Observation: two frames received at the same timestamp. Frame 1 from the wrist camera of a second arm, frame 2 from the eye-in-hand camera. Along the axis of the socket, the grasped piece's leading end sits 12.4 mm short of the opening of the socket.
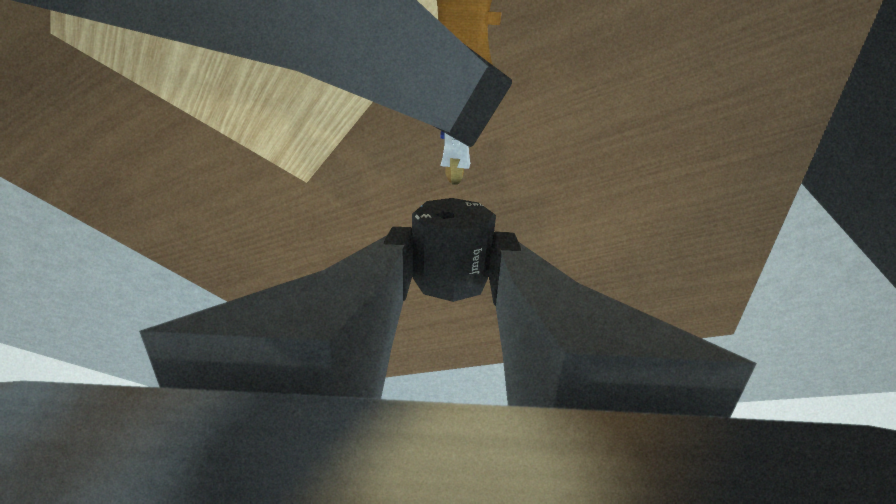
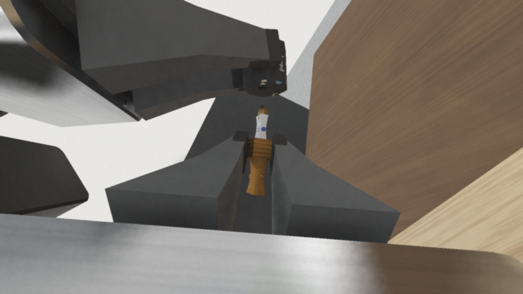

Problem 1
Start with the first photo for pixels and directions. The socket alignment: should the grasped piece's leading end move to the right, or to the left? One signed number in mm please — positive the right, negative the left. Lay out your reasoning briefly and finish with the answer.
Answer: Tip at (454, 182), socket at (446, 215)
Gap along the axis ≈ 12.4 mm
Pushed straight in, it lands at (452, 214)
Its miss has a component of 6.6 px to the right
Scale that way ≈ 2.7 px/mm
Offset = 6.6 / 2.7 = 2.4 mm
Final answer: -2.4

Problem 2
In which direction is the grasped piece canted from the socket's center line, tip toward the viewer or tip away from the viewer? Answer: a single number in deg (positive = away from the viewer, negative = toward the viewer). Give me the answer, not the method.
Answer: 6

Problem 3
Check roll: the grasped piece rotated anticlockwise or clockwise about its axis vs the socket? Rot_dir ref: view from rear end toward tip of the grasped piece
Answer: Clockwise
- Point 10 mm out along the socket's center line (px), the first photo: (447, 189)
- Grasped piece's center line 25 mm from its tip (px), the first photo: (458, 107)
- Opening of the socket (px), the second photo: (262, 88)
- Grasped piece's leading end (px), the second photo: (263, 106)
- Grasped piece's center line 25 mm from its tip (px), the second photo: (259, 142)
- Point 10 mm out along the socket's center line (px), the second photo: (262, 102)
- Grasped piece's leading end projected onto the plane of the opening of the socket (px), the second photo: (262, 89)
